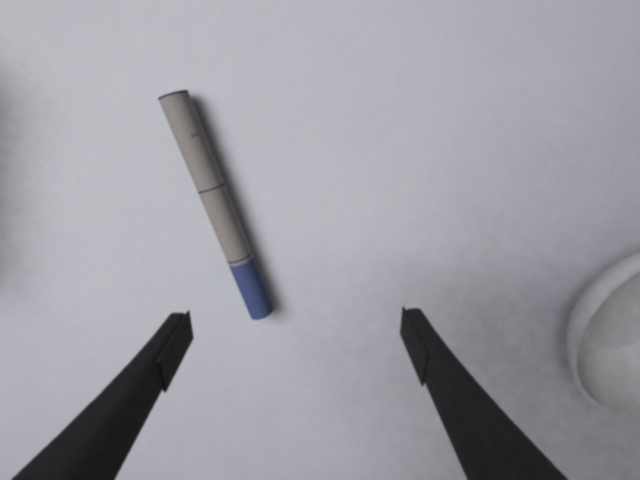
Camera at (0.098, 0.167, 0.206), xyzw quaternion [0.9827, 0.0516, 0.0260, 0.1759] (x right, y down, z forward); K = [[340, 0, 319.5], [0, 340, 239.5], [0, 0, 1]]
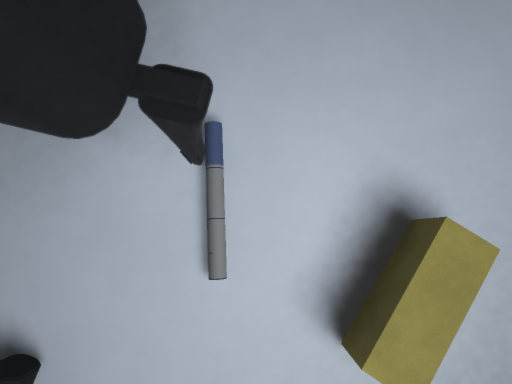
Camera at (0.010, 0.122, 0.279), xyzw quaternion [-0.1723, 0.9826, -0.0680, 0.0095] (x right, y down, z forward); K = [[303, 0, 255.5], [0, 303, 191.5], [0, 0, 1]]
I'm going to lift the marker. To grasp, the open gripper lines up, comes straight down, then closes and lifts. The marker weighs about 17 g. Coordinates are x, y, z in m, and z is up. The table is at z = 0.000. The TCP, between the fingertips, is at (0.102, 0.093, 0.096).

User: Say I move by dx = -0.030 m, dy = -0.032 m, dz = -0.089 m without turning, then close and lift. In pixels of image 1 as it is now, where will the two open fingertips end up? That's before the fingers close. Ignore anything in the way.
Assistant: (189, 282) and (311, 280)

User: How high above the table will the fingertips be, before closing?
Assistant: 0.007 m

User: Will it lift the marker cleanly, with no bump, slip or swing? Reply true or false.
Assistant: true

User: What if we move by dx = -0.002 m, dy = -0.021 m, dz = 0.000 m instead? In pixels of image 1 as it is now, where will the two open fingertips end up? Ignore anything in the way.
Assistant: (186, 369) and (384, 365)

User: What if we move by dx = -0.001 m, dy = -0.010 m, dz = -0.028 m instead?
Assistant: (210, 308) and (380, 305)

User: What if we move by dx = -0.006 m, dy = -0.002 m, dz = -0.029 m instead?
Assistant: (197, 289) and (370, 286)
